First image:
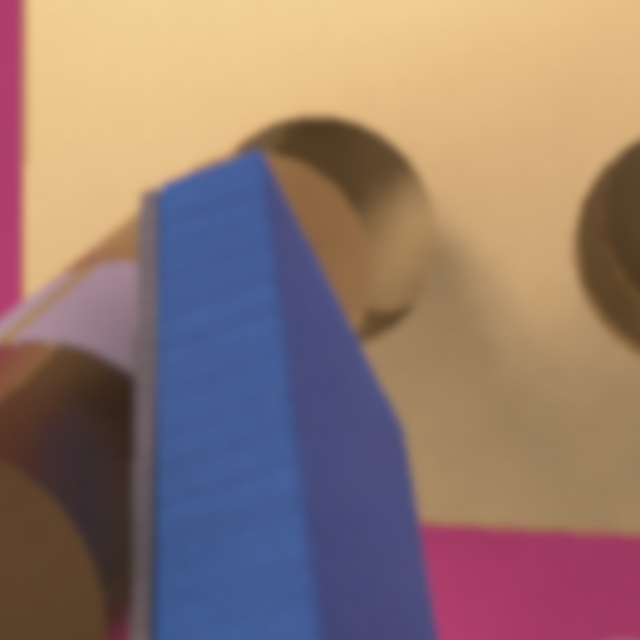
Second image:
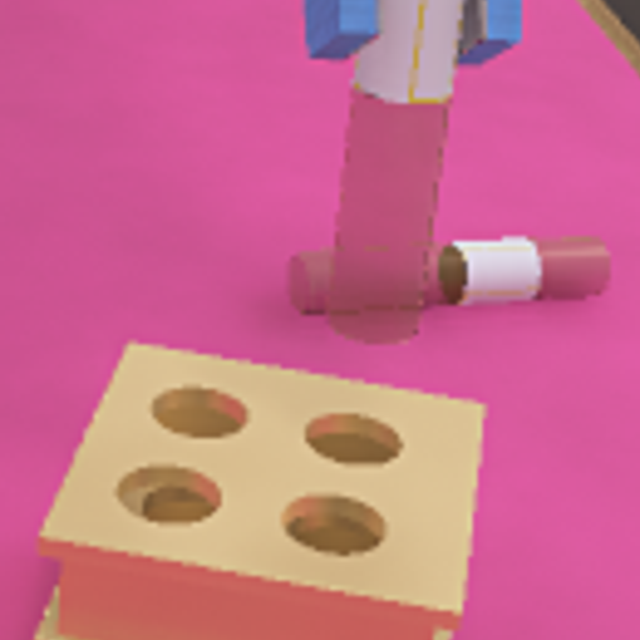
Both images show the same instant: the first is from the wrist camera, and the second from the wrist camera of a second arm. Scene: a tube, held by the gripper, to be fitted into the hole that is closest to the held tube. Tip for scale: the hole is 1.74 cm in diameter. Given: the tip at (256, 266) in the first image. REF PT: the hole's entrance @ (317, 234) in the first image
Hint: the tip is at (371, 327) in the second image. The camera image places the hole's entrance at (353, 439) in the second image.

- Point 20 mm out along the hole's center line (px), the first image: (264, 265)
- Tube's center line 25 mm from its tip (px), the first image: (185, 342)
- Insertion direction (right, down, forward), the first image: [0.22, -0.10, 0.97]
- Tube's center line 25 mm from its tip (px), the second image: (389, 187)
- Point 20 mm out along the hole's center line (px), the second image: (369, 338)
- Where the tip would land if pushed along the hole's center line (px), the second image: (353, 439)
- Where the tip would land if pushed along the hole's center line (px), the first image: (315, 232)
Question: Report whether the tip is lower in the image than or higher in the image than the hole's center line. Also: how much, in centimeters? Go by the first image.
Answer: 0.02 cm higher
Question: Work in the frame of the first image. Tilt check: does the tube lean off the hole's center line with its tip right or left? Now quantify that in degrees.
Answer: 1.4° left
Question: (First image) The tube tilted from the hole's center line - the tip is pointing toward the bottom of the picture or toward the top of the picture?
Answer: Up
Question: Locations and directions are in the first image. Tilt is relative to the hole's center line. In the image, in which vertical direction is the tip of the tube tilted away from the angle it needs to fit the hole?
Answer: Up
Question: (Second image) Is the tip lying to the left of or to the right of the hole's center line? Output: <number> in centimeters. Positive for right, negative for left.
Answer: +0.01
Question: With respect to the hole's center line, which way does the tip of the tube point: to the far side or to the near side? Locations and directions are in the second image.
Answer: Near side
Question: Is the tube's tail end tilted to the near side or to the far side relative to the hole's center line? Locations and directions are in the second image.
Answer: Far side
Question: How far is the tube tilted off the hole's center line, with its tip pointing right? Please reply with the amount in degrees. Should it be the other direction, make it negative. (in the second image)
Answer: +1.3
